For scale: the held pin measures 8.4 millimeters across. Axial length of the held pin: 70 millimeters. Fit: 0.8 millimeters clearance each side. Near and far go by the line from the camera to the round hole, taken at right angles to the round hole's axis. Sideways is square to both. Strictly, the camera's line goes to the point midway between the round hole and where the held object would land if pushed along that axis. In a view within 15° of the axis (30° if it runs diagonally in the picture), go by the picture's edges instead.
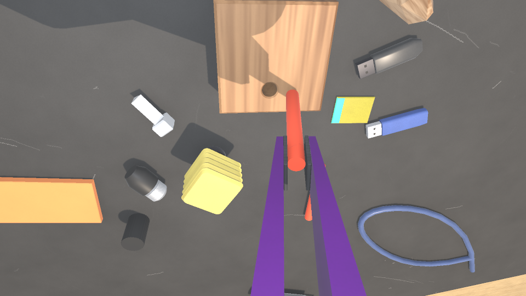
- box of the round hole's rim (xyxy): [262, 83, 277, 97]
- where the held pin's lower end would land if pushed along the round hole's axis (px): x=291, y=93
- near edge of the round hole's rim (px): x=267, y=83
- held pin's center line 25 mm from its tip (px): x=293, y=114
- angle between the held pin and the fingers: 0°
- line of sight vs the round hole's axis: 27°
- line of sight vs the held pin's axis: 26°
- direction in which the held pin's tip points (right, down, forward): [0.05, -0.59, 0.81]
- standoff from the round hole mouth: 3 mm
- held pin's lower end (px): x=292, y=95
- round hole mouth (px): x=269, y=90

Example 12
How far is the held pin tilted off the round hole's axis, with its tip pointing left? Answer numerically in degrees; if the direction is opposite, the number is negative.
-9

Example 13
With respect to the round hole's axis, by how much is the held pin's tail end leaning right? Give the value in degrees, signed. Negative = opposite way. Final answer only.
-9

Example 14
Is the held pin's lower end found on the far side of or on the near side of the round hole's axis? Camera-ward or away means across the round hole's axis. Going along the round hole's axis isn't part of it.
far side

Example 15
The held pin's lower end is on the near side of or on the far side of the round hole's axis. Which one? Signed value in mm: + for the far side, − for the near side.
+8
